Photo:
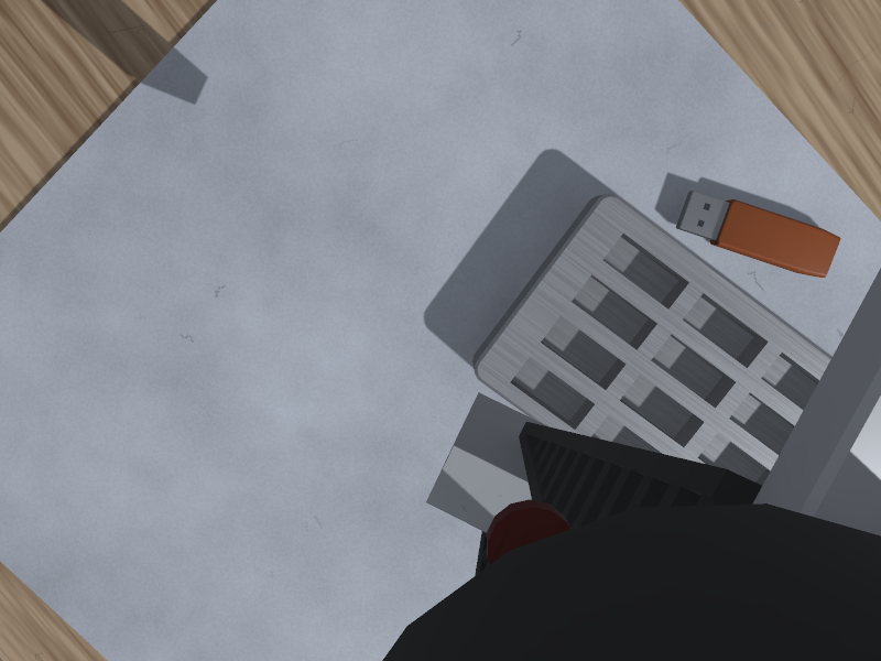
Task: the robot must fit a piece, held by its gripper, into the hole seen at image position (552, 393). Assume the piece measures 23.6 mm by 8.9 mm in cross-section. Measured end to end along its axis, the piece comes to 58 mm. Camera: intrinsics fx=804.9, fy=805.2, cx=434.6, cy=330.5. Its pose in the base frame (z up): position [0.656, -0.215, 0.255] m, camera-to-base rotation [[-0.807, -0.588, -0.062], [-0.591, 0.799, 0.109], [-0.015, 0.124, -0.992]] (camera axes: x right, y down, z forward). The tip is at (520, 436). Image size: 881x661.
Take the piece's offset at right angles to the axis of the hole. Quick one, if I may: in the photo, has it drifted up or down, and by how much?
Up, 6.5 mm

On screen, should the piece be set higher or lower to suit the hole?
lower

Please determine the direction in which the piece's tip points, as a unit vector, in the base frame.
[-0.12, 0.00, -0.99]

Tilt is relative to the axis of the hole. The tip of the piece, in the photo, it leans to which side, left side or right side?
right

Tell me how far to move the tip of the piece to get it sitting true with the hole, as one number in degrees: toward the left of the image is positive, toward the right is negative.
6°

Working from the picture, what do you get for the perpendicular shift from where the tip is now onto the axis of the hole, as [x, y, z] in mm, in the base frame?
[-17.2, -4.6, 0.0]

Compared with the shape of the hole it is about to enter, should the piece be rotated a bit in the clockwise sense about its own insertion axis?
Yes

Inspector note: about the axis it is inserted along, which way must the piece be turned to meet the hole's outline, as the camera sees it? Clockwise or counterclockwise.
clockwise

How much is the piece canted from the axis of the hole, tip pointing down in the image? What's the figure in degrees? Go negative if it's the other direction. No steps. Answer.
4

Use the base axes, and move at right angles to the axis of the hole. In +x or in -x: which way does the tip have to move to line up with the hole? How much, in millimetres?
17.2 mm -x

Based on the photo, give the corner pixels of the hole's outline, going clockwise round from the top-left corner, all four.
(529, 356), (595, 404), (575, 430), (510, 382)

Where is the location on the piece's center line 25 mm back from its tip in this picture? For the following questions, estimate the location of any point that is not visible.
(519, 462)

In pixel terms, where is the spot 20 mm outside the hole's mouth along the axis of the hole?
(562, 407)

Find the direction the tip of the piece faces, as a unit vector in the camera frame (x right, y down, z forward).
[0.11, -0.05, 0.99]

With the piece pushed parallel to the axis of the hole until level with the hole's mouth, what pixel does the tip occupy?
(497, 371)

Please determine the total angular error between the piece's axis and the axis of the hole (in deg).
7
